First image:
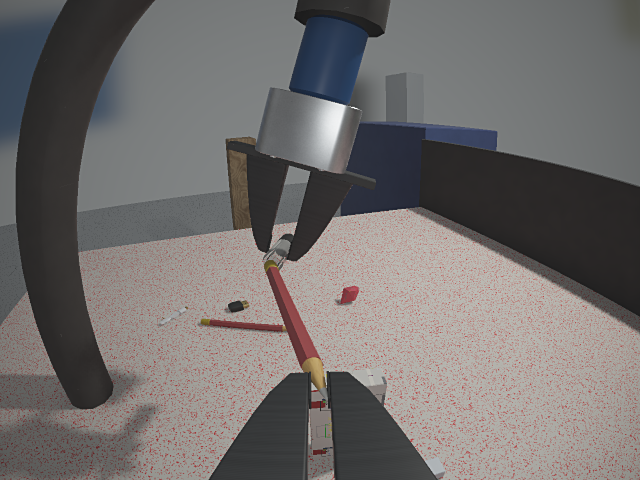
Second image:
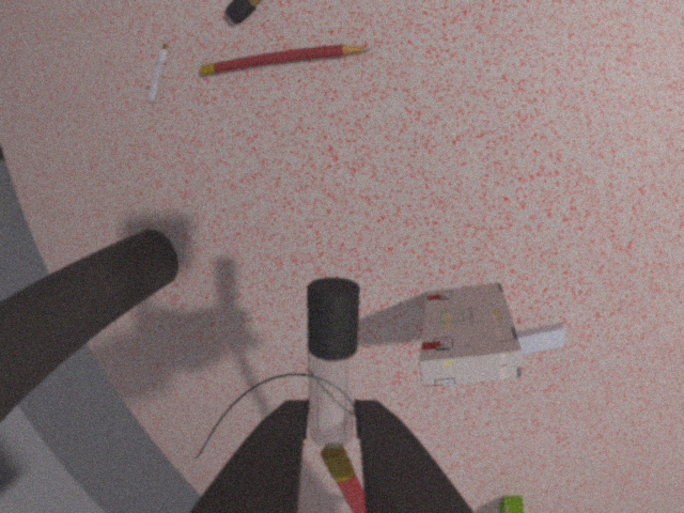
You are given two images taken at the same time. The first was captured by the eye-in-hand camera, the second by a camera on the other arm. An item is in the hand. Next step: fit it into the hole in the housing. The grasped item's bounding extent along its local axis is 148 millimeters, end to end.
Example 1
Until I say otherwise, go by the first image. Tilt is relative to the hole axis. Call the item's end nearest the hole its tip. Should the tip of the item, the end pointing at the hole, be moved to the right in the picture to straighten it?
Yes
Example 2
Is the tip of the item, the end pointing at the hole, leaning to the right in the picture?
No
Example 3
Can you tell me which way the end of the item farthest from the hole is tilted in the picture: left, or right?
Right
